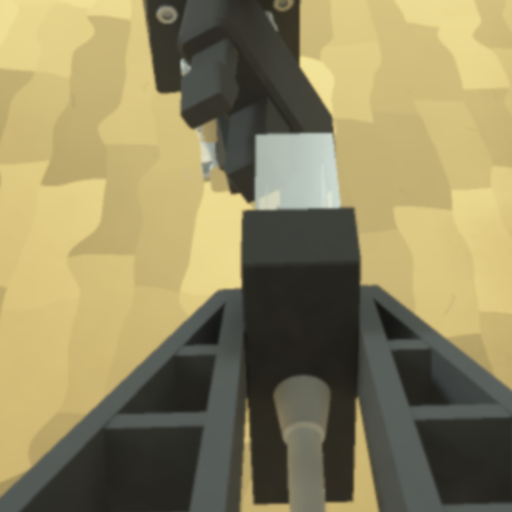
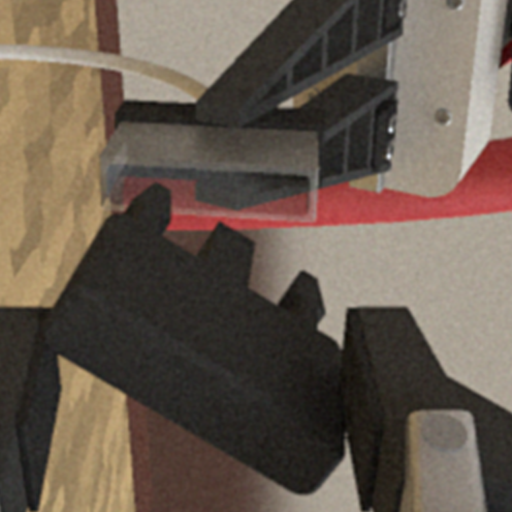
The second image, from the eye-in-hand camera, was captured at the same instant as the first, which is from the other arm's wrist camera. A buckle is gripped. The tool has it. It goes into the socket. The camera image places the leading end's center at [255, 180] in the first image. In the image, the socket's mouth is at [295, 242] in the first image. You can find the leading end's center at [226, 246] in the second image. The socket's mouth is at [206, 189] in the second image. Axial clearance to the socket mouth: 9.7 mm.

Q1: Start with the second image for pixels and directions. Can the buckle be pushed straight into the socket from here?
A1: Not yet. Turn the buckle 30° anticlockwise, as seen from its rear end. Shift the buckle 5.6 mm to the left and 4.9 mm nearer to the camera. Then push it straight in.
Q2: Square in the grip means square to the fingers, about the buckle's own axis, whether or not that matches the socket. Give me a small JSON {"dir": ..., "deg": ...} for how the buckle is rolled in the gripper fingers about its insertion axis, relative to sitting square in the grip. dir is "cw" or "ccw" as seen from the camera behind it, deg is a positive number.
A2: {"dir": "cw", "deg": 30}
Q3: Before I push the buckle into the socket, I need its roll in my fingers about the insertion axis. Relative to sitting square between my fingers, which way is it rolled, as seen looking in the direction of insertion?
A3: Clockwise
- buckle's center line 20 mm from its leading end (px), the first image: [260, 113]
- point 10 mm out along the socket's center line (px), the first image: [294, 201]
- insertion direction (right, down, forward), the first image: [0.02, 0.52, -0.85]
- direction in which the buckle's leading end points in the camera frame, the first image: [-0.01, 0.51, -0.86]
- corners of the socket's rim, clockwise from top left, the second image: [105, 163], [310, 175], [308, 216], [107, 203]
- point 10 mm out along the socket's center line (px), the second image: [199, 214]
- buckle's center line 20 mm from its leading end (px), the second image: [212, 307]
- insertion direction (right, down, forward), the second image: [0.12, -0.30, 0.95]
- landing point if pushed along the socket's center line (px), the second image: [231, 221]
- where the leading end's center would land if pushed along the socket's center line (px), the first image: [255, 219]
